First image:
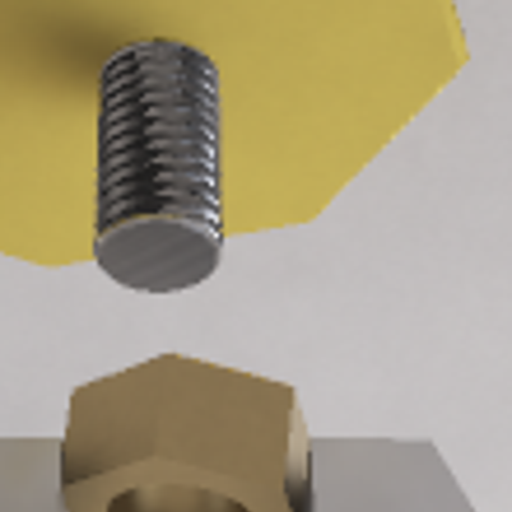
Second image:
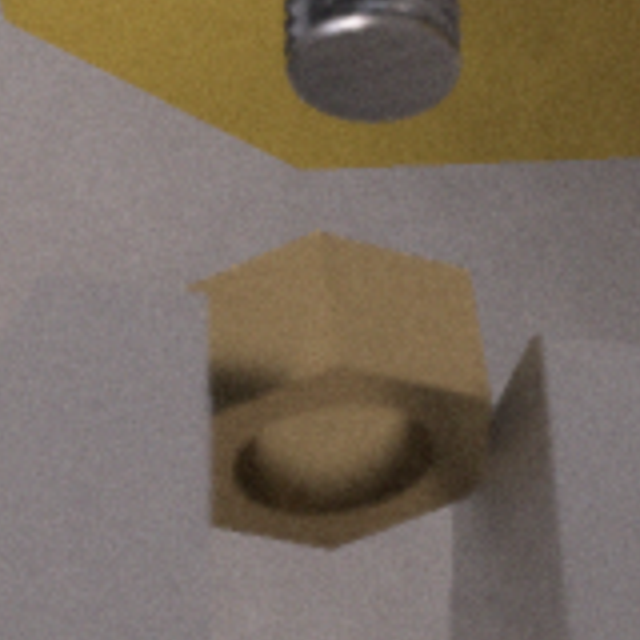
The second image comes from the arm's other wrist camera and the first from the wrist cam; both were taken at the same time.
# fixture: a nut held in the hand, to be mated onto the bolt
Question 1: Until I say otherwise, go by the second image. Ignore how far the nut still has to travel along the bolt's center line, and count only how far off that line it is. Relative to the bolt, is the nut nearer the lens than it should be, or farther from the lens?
Farther
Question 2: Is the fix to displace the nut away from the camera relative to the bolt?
No
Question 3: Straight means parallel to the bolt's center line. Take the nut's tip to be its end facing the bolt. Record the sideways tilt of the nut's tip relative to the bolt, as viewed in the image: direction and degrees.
Left, 7°
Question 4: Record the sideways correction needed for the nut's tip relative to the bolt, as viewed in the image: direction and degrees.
Right, 7°
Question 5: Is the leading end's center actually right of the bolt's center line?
no
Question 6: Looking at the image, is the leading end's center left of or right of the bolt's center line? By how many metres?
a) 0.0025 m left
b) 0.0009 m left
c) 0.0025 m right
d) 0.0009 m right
a
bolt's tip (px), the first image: (158, 257)
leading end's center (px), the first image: (195, 416)
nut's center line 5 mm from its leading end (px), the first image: (185, 492)
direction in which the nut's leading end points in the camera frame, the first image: [0.11, -0.90, 0.42]
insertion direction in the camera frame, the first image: [0.00, -0.88, 0.47]
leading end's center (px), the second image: (315, 326)
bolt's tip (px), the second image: (373, 74)
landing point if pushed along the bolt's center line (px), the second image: (315, 88)
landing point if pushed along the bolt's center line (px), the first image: (195, 242)
